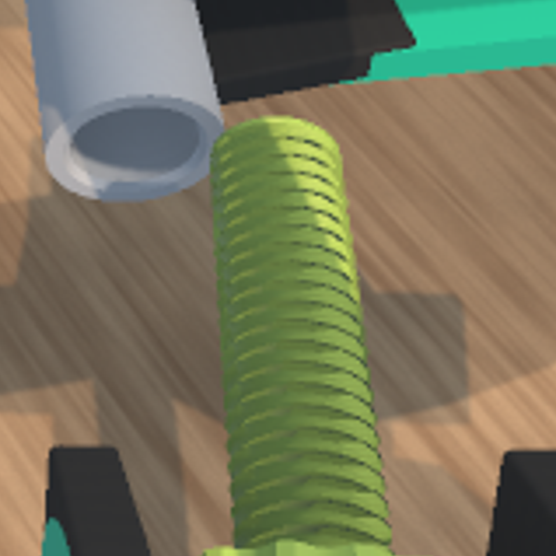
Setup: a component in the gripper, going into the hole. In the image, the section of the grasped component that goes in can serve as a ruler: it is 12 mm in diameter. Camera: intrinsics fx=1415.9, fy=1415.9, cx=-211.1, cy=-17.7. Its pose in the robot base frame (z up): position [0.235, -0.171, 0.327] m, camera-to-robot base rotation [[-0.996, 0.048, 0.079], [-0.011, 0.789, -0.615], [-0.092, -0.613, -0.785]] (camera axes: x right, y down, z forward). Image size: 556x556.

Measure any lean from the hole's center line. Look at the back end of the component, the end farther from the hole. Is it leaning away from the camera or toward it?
Toward it
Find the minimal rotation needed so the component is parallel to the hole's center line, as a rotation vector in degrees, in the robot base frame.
[-2, -1, 8]
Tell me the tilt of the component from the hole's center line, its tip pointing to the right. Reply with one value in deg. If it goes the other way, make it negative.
7.2
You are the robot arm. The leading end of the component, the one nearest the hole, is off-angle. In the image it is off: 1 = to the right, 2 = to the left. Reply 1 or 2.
1
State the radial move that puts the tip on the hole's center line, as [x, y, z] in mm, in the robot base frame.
[12.2, 0.3, -3.4]
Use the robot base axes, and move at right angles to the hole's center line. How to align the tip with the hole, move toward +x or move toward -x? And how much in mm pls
12.2 mm +x
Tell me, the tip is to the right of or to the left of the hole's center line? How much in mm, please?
12.6 mm right
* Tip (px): (273, 153)
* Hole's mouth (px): (135, 150)
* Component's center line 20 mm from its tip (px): (291, 338)
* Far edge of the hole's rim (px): (145, 186)
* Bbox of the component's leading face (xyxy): [210, 114, 337, 189]
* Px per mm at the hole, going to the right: 10.3
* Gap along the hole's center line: 3.3 mm
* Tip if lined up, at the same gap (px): (140, 178)
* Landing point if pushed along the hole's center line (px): (265, 125)
